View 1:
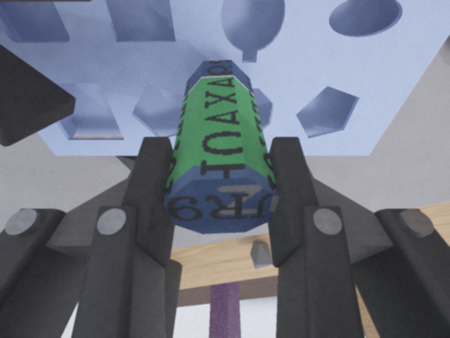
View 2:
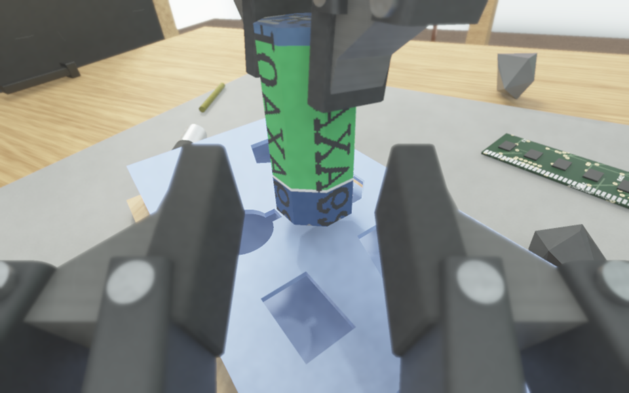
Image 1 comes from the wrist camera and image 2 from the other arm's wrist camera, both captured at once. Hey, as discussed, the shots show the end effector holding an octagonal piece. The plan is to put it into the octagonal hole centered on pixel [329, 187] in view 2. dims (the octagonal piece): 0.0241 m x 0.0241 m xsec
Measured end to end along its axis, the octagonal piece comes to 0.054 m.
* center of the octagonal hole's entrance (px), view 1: (245, 114)
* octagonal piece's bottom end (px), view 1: (219, 92)
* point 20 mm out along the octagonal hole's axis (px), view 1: (248, 140)
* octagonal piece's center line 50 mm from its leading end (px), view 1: (221, 198)
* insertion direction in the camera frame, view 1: [0.00, -0.71, 0.70]
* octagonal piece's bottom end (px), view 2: (315, 202)
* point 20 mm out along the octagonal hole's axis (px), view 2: (327, 141)
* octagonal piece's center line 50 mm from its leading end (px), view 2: (309, 36)
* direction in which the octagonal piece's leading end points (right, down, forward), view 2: [0.03, 0.82, 0.58]
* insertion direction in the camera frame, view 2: [0.06, 0.78, 0.62]
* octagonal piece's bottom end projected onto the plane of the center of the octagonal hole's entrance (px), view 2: (317, 219)
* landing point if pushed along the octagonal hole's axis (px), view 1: (219, 84)
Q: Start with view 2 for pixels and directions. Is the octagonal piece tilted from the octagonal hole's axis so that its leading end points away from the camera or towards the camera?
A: towards
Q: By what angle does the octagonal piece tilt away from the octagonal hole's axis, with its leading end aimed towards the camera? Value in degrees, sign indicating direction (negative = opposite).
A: 3
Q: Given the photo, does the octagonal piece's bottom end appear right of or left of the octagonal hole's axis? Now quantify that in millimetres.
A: left, 5 mm
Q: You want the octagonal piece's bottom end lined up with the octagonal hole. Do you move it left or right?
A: right
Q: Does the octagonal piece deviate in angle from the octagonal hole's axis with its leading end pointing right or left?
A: left
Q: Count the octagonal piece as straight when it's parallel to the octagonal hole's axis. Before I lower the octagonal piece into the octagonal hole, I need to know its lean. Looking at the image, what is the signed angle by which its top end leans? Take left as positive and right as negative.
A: -2°
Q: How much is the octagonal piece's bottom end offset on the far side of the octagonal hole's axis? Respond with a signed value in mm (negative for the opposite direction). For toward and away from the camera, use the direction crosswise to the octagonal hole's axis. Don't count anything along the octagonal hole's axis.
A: -18
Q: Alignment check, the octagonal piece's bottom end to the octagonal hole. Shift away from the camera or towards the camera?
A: away
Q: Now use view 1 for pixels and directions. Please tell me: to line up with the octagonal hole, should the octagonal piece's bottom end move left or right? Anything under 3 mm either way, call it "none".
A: right
